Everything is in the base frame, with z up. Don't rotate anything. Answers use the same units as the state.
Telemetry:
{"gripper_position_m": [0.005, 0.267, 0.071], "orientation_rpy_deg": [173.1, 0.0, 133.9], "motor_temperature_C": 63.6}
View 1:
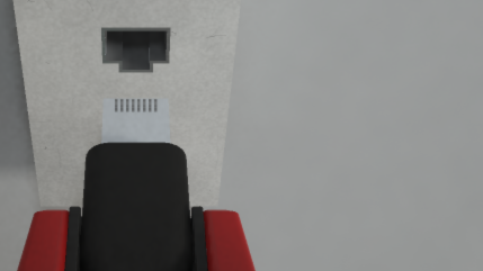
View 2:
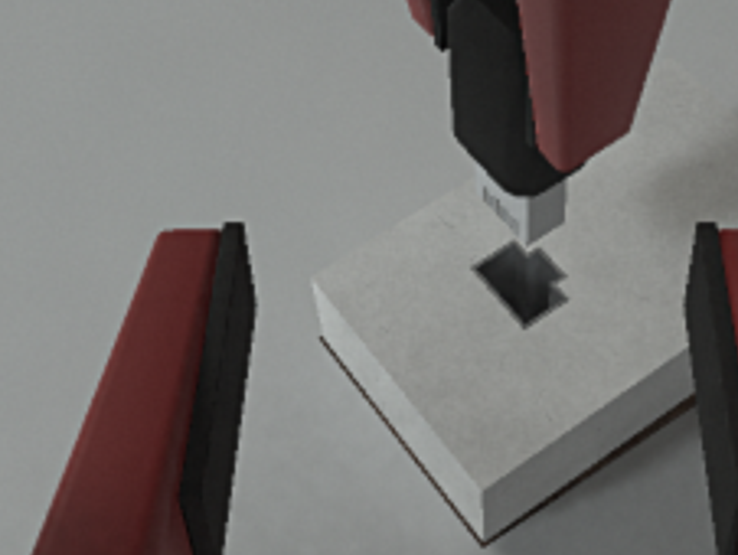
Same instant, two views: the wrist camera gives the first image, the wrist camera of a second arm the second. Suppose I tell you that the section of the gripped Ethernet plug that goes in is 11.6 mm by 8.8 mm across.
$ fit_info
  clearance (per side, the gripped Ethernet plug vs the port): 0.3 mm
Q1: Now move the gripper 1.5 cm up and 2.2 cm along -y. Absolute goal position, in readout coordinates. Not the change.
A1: [0.005, 0.245, 0.086]
